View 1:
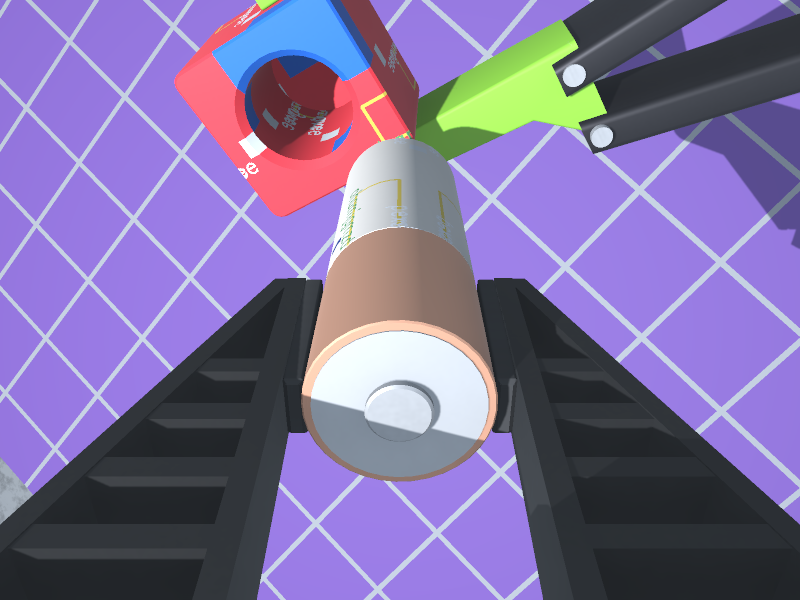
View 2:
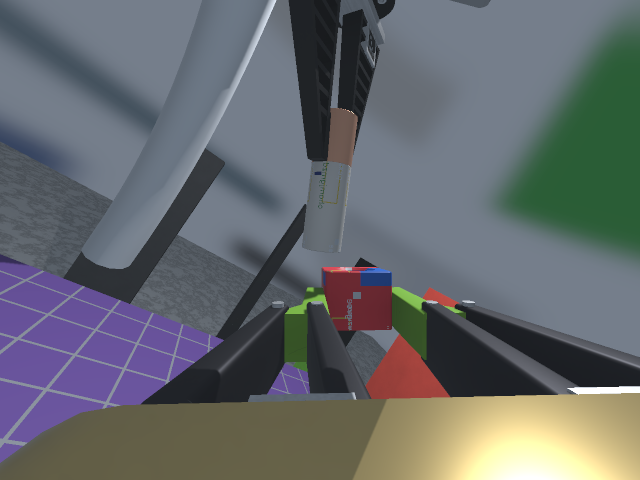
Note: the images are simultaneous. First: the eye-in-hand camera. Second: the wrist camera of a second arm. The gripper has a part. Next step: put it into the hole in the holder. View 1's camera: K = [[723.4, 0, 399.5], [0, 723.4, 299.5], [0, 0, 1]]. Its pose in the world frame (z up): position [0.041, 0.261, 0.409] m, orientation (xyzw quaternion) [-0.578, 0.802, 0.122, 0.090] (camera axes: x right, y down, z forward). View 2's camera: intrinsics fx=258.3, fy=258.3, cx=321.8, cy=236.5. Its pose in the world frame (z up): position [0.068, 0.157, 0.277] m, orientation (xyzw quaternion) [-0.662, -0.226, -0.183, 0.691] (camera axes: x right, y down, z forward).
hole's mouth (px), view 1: [297, 113]
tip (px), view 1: [401, 191]
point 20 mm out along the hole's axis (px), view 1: [278, 157]
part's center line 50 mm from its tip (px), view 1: [400, 317]
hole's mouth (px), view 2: [353, 269]
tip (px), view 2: [321, 249]
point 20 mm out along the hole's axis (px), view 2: [353, 235]
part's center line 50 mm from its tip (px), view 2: [332, 155]
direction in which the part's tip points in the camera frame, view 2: [-0.12, 0.99, 0.07]
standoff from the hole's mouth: 0.0114 m
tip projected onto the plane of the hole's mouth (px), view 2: [321, 270]
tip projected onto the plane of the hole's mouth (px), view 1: [403, 165]

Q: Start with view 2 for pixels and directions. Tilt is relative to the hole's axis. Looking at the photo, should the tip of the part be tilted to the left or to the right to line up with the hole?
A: To the right.

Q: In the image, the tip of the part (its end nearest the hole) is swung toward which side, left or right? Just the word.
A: left

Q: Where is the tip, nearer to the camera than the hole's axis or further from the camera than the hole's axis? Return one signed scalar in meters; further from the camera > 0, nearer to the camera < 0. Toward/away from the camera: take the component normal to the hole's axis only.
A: -0.0149

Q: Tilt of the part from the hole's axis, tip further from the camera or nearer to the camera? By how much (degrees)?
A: further, 6°

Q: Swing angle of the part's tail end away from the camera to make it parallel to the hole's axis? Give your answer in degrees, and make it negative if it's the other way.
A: 6
